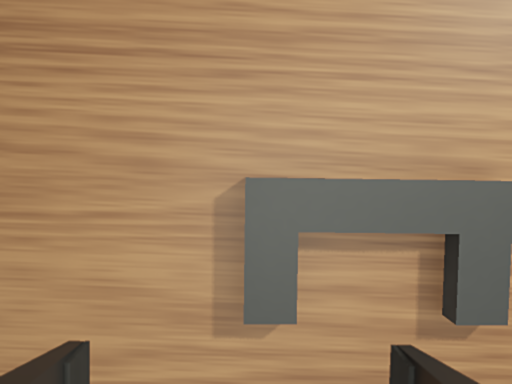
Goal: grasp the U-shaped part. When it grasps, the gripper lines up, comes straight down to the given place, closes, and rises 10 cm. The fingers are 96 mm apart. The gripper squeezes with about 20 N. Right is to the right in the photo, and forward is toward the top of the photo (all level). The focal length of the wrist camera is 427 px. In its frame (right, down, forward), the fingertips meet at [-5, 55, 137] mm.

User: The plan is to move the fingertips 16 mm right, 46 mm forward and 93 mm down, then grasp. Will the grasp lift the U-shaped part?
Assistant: No

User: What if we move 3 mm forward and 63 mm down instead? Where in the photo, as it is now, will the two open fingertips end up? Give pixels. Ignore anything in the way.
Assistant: [139, 295] and [344, 298]
